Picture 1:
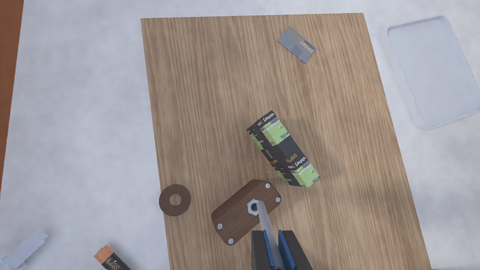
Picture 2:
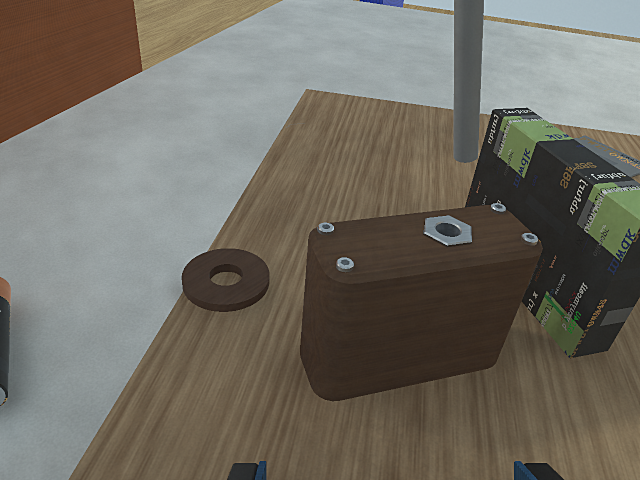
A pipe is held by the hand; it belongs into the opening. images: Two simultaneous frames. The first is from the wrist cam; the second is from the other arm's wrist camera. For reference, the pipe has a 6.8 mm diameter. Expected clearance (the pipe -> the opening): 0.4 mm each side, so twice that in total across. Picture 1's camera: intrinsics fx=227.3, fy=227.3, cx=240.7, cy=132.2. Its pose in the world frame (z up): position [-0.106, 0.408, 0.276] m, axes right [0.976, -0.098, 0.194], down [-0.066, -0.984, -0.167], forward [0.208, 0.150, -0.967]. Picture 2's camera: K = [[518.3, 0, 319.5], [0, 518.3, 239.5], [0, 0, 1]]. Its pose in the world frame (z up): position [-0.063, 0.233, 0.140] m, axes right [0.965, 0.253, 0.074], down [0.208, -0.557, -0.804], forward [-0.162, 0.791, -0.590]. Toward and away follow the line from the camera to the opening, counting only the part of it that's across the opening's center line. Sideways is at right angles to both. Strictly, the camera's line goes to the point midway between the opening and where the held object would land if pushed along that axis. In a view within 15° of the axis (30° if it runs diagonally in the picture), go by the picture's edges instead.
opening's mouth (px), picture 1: (254, 207)
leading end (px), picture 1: (260, 204)
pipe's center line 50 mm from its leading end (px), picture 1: (266, 228)
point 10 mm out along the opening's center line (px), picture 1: (257, 208)
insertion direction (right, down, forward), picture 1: [-0.19, 0.17, 0.97]
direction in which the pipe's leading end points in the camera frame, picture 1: [0.00, 0.00, 1.00]
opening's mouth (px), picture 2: (448, 228)
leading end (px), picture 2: (465, 156)
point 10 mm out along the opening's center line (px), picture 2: (455, 200)
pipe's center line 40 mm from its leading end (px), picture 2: (468, 12)
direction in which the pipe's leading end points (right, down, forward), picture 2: [0.17, 0.74, 0.66]
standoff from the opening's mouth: 22 mm
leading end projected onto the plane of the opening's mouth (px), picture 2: (448, 219)
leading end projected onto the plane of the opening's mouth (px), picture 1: (254, 201)
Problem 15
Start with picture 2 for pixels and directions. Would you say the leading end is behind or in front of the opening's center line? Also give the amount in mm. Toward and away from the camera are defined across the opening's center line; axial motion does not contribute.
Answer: behind, 6 mm
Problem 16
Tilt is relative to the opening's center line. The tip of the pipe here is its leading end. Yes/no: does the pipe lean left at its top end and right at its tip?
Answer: yes
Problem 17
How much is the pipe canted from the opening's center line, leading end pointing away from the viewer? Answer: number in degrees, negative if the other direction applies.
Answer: 10
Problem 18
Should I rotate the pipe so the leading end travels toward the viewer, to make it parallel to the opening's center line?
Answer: yes
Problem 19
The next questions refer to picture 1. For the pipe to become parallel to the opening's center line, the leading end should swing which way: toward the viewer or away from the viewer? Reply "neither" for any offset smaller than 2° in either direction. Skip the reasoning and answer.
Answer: toward
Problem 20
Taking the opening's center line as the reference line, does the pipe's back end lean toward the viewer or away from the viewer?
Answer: toward
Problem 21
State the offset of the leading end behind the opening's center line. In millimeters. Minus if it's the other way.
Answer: -3
